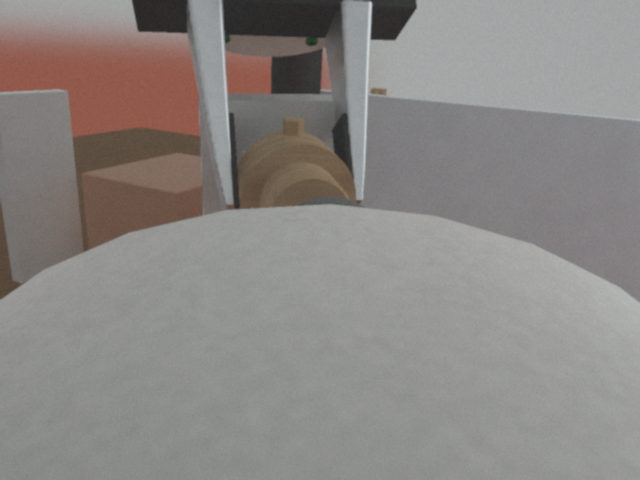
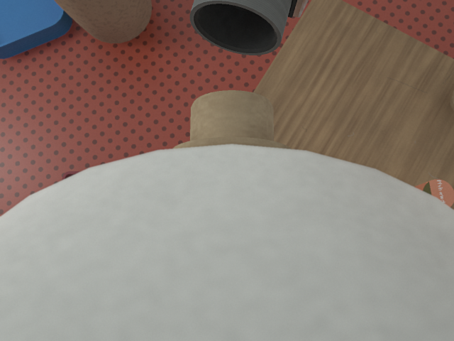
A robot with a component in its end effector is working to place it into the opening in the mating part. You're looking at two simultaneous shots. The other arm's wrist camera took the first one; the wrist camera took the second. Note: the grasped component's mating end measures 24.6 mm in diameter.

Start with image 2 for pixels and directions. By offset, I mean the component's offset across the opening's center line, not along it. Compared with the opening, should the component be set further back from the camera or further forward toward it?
Further back
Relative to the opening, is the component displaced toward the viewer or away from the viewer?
Toward the viewer
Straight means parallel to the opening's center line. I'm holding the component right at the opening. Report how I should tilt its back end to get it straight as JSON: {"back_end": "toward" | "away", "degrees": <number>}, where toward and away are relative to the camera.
{"back_end": "away", "degrees": 4}
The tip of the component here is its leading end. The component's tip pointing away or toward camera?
away
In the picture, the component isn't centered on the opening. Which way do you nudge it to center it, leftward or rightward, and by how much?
Leftward, 5 mm
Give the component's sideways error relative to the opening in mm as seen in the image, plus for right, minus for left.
+5 mm
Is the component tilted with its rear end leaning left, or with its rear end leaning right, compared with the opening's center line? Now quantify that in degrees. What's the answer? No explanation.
Right, 14°
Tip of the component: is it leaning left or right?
Left.
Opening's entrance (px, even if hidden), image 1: (329, 257)
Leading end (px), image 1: (310, 219)
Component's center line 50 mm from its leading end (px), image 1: (281, 170)
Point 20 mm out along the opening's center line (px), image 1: (330, 230)
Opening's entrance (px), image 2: (235, 30)
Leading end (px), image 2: (232, 106)
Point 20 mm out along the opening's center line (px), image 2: (218, 89)
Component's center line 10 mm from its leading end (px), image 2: (231, 138)
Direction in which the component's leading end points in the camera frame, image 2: [0.01, -0.98, 0.21]
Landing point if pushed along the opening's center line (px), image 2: (252, 32)
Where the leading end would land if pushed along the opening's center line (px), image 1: (306, 251)
